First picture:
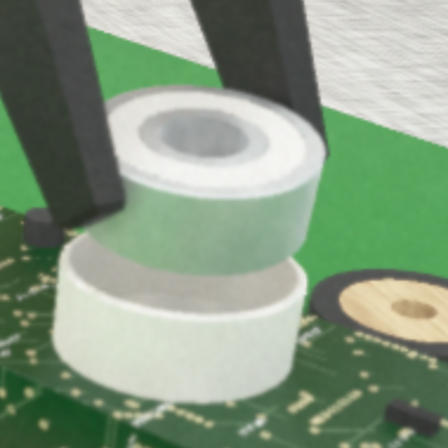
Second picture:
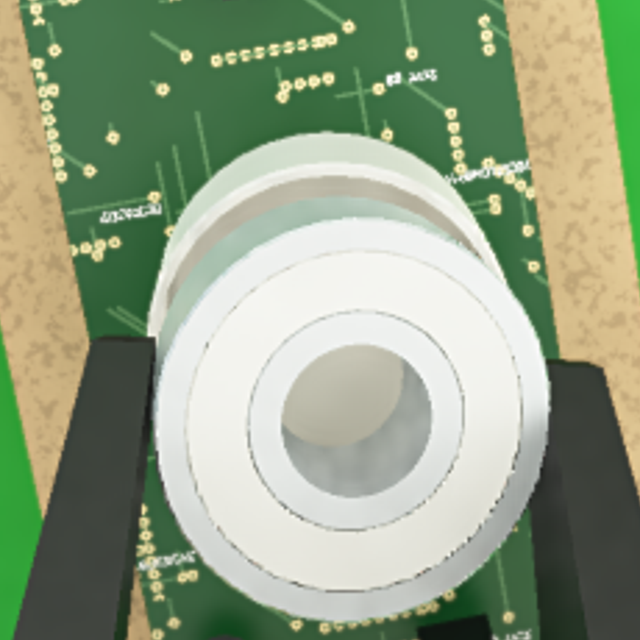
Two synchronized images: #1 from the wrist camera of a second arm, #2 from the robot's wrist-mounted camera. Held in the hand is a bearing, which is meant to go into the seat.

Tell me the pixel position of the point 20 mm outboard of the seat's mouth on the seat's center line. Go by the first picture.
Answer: [200, 139]

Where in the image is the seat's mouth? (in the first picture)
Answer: [182, 265]

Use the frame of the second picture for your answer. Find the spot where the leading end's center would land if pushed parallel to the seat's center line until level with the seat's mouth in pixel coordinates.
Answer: [331, 343]

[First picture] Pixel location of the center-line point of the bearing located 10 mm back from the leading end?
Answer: [200, 154]

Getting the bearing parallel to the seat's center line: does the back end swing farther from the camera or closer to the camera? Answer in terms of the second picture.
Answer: Farther

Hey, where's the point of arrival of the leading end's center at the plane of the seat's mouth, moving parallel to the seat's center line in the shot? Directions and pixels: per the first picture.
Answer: [183, 265]

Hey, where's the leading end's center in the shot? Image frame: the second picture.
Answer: [335, 377]

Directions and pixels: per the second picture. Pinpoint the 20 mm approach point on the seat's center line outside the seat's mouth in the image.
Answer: [342, 432]

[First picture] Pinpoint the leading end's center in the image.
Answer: [190, 213]

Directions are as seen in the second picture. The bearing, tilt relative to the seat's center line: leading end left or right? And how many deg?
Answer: Left, 6°

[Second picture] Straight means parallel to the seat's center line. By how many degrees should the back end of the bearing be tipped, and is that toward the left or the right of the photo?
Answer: 6°, toward the left.

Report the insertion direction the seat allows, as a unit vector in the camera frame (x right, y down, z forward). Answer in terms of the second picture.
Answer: [-0.06, -0.12, 0.99]

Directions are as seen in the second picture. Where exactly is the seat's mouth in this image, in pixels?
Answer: [332, 343]

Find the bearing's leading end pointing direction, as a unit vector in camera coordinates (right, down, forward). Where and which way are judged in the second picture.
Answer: [-0.15, 0.00, 0.99]
